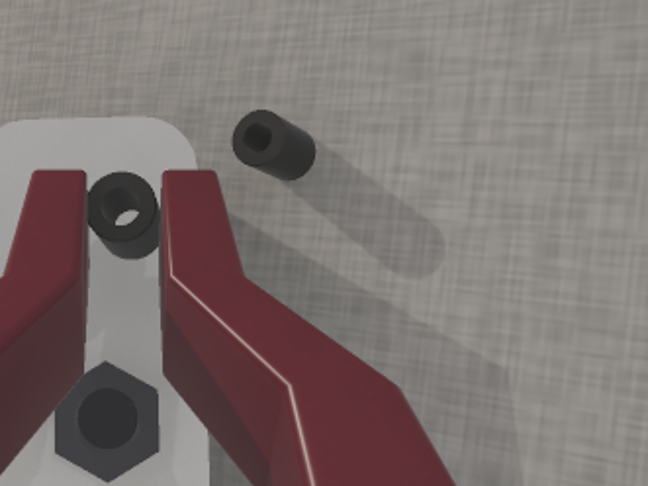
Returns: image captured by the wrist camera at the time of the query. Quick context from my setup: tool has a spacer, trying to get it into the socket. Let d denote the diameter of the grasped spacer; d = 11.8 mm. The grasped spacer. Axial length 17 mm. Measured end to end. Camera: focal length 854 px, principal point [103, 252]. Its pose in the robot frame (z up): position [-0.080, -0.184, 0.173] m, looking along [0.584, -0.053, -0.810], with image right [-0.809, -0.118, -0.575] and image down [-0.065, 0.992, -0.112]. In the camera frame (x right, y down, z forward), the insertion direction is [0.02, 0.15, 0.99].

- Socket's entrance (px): [106, 421]
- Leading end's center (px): [132, 227]
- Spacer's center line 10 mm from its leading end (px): [125, 215]
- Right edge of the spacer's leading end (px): [164, 226]
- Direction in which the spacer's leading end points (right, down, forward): [0.15, 0.18, 0.97]
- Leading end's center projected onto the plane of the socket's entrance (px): [131, 235]

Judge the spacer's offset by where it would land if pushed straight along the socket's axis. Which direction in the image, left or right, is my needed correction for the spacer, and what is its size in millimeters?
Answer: Left, 5 mm

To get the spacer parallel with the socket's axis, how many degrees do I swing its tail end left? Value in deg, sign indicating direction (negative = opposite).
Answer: -7

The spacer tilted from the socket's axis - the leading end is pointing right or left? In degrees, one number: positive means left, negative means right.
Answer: -7

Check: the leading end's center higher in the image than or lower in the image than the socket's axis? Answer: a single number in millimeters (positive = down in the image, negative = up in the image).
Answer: -35

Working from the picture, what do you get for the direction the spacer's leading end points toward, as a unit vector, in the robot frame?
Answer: [0.44, 0.11, -0.89]

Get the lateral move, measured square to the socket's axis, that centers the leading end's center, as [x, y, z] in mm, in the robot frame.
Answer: [-1.4, 34.8, 3.1]
